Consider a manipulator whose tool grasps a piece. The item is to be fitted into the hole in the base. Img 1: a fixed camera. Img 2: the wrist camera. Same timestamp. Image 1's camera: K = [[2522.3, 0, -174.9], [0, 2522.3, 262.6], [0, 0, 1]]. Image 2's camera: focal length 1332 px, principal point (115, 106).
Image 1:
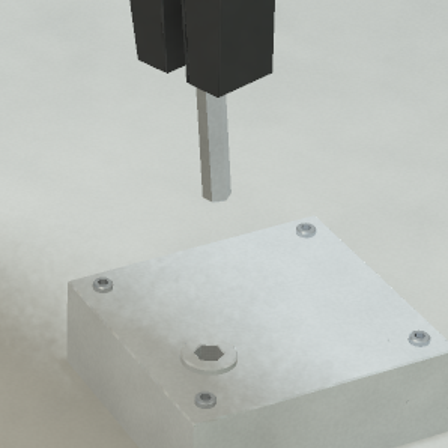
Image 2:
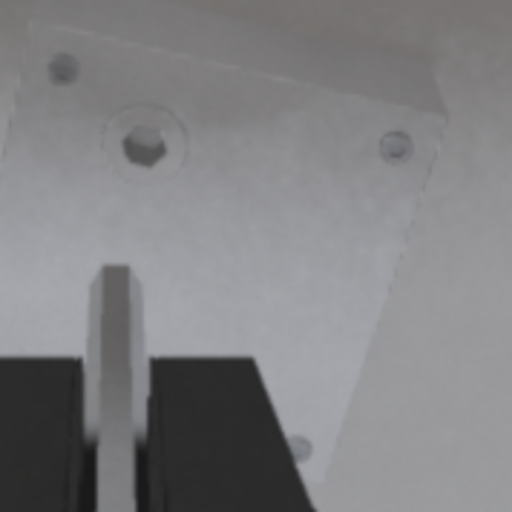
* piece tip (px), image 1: (217, 196)
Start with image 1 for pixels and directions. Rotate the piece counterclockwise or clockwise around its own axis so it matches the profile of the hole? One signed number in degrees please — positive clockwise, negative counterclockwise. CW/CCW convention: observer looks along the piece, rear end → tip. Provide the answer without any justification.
12
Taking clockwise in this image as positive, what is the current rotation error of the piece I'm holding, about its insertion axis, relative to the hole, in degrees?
-12°
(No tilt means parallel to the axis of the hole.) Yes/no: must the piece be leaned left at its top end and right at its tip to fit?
no
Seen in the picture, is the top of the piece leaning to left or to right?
left
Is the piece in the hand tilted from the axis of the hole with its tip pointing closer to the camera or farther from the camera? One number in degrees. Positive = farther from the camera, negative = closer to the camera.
-2
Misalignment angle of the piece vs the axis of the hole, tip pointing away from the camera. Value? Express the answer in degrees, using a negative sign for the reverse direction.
-2
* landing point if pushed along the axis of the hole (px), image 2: (140, 145)
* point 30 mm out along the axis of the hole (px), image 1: (215, 226)
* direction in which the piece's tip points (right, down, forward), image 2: [0.00, -0.33, 0.95]
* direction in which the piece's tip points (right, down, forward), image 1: [0.13, 0.85, 0.51]
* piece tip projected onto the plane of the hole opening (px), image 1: (209, 353)
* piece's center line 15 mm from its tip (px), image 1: (213, 127)
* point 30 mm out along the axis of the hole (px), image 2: (126, 255)
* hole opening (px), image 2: (144, 147)
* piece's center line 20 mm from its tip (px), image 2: (115, 385)
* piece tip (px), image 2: (115, 284)
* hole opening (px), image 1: (209, 352)
